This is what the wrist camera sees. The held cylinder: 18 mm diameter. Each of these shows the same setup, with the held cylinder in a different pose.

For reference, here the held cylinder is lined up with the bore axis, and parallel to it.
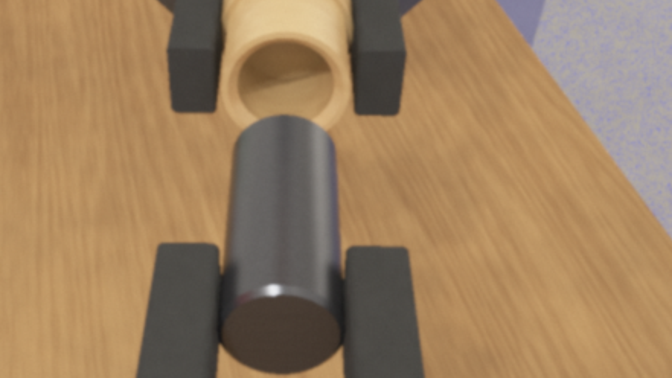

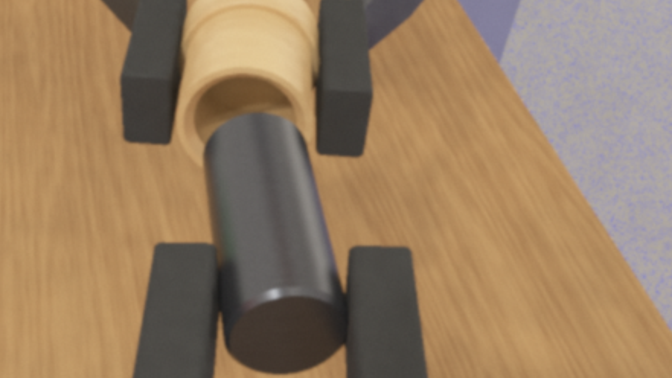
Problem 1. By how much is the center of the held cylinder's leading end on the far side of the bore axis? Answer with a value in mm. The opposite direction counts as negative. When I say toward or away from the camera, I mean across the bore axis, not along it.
-0.4

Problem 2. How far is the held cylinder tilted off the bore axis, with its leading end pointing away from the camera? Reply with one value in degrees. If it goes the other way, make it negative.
-0.3

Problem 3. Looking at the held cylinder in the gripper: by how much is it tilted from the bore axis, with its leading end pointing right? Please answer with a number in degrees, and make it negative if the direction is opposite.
-8.3

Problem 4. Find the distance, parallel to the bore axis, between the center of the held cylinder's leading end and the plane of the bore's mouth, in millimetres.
8.3 mm

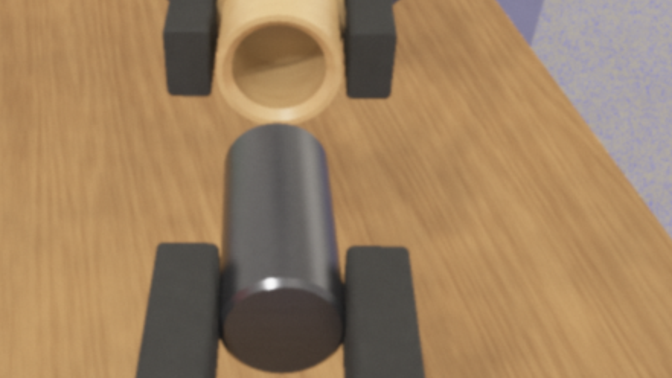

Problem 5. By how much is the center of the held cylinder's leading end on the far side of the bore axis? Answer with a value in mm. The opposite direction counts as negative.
2.3

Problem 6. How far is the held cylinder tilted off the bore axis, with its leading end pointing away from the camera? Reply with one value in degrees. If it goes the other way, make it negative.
3.9

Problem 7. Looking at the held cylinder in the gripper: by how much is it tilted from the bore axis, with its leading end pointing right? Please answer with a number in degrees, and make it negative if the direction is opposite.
-2.2

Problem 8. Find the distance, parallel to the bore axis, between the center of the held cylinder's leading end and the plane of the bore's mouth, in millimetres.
26.6 mm

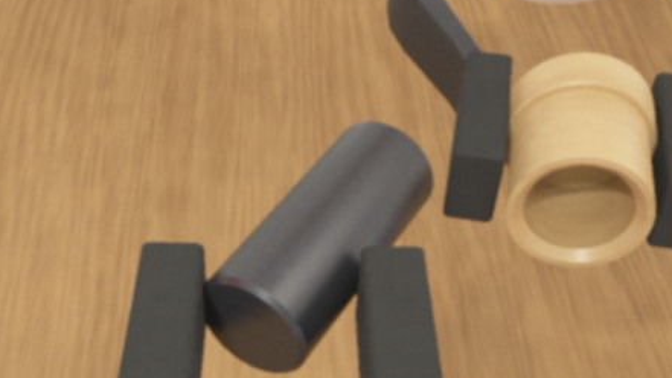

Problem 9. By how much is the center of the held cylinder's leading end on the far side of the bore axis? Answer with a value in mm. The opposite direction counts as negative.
-11.1

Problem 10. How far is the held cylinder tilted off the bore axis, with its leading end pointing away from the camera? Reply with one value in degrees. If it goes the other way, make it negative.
-0.2

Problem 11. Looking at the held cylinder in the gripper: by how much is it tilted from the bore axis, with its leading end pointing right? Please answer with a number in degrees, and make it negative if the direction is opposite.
19.5

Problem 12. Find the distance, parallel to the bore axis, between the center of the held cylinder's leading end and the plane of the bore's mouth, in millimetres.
4.4 mm

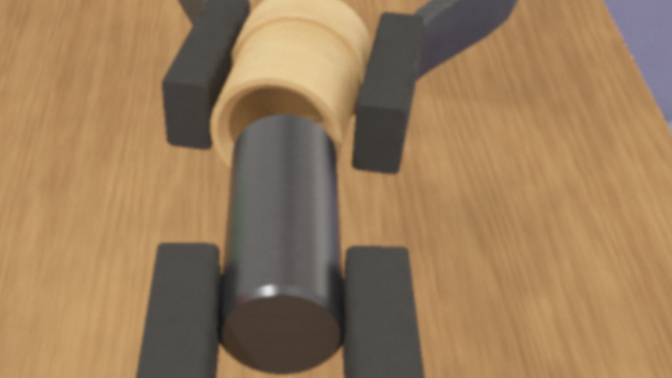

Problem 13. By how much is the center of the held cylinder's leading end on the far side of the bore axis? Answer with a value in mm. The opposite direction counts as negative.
-3.0

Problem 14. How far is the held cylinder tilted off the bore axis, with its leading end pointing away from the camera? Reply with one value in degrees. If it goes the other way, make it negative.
2.9

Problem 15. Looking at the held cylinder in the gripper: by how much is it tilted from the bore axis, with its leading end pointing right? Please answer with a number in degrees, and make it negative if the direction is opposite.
-10.5

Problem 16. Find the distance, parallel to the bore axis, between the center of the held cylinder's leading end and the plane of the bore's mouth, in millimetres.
8.4 mm

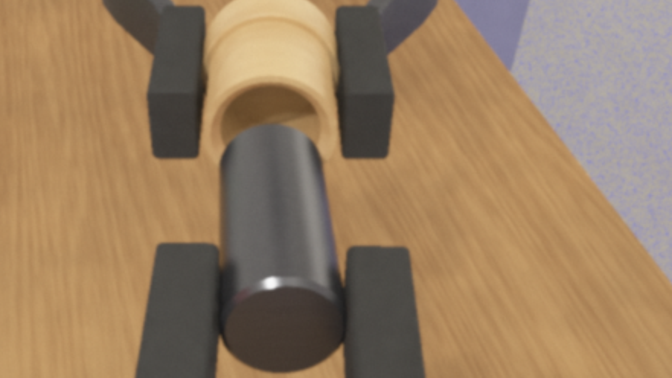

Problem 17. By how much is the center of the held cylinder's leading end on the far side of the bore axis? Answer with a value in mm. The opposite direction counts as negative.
0.1

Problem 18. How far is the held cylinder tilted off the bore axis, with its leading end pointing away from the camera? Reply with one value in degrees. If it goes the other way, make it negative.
2.8

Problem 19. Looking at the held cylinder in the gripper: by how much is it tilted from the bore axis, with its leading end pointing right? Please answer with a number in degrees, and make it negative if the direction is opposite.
-2.5

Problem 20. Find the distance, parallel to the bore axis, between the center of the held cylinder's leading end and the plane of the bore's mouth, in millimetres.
10.0 mm

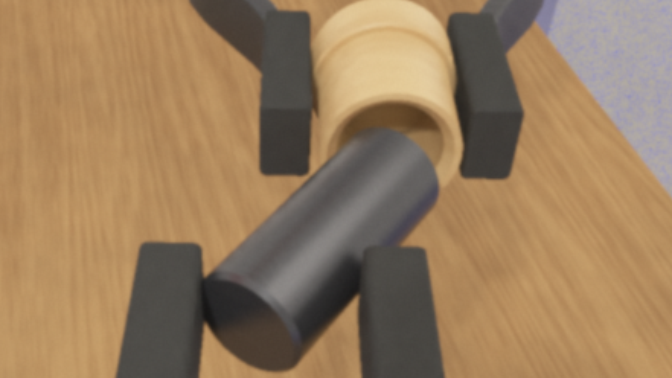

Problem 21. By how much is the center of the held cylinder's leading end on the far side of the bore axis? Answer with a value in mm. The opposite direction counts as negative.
0.1

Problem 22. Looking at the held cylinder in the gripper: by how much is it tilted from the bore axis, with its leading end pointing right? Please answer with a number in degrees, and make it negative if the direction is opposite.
33.0

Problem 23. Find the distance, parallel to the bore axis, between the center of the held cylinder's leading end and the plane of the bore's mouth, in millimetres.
5.0 mm

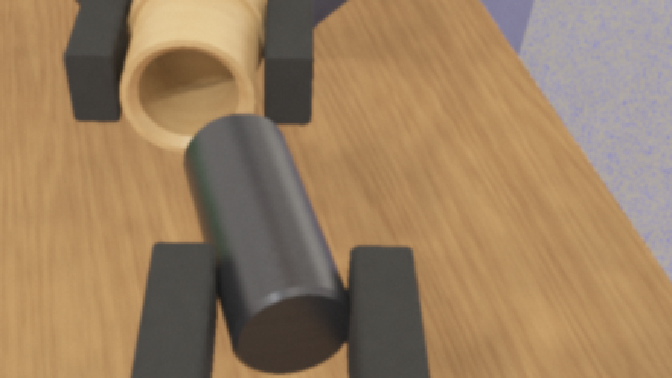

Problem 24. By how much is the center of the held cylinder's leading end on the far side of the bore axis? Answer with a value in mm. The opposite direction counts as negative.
0.6

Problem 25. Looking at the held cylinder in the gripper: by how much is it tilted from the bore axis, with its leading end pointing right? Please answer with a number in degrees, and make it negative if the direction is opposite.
-14.3

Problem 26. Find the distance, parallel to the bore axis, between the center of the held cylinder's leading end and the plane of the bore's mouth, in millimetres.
13.5 mm
